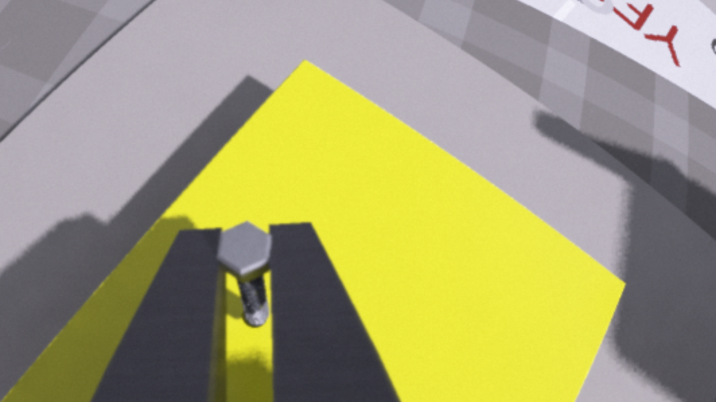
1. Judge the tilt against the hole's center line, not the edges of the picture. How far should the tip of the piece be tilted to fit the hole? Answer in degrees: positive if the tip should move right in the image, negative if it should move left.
-9°
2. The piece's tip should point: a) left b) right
a
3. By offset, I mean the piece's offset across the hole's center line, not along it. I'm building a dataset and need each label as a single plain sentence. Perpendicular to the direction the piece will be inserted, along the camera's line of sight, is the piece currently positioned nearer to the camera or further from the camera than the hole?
It is positioned nearer to the camera.
